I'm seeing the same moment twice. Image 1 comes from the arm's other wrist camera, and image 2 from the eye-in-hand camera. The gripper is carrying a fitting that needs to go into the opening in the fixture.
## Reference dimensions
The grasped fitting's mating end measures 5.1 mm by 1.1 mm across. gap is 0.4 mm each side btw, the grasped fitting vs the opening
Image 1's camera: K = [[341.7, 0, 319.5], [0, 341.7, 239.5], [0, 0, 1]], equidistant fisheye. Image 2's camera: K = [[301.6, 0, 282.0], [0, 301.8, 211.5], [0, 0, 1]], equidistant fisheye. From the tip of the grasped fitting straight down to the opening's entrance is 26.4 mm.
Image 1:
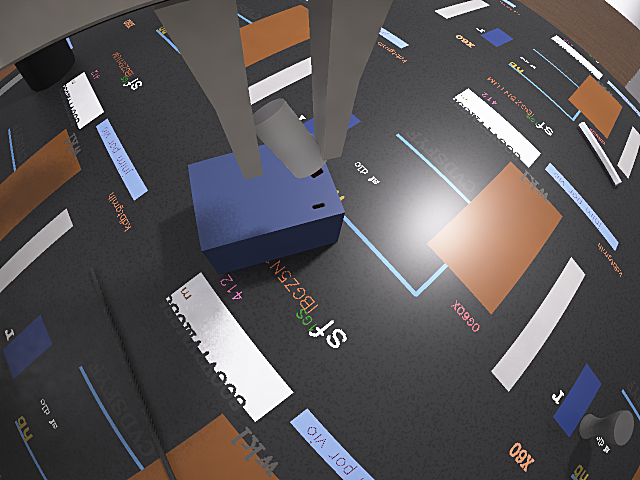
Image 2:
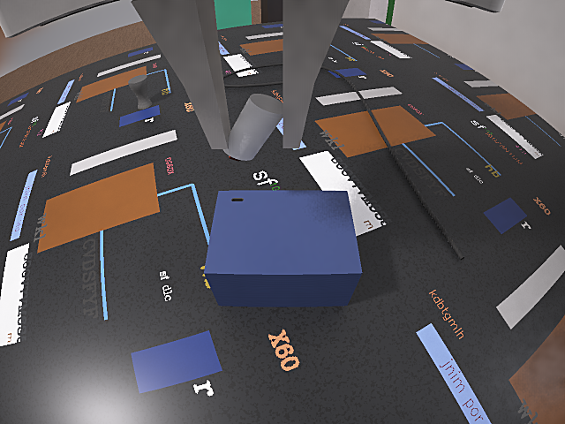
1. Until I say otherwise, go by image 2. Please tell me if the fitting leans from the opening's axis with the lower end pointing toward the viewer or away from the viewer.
away
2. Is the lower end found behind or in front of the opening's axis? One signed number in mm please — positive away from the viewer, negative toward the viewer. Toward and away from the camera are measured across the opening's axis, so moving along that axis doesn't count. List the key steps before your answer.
Image 2: lower end at (234, 159), opening at (237, 199)
Image 1: lower end at (318, 174), opening at (318, 205)
Let g be the gap along the axis, d the offset away from image 2's camera, and s the offset to the right in image 2
s ≈ 1.3 mm
In image 2 it looks 17.9 mm out along the axis: 0.69 g + 0.73 d = 17.9
In image 1 it looks 12.2 mm out along the axis: 0.48 g - 0.73 d - 0.5 s = 12.2
Solving: g = 26.3 mm, d = -0.3 mm
Answer: -0.3
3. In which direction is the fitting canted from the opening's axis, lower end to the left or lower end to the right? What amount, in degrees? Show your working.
Lower end at (234, 159)
30 mm back along its center line: (261, 115)
If it were straight, that would be at (226, 98)
The difference has a component of 31.8 px to the right
At about 2.69 px/mm, that's 31.8 / 2.69 = 11.8 mm
Its top leans asin(11.8 / 30) = 23° that way, so its lower end points to the left
Answer: 23 deg left
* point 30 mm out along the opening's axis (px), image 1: (322, 168)
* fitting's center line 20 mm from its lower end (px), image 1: (292, 143)
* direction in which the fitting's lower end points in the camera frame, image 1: [0.45, 0.41, 0.79]
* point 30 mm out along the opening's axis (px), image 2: (230, 152)
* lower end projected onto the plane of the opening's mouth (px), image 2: (240, 199)
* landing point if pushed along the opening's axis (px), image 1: (315, 206)
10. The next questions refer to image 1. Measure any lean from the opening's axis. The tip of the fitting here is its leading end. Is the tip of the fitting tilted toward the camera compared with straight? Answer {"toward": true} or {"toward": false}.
{"toward": true}
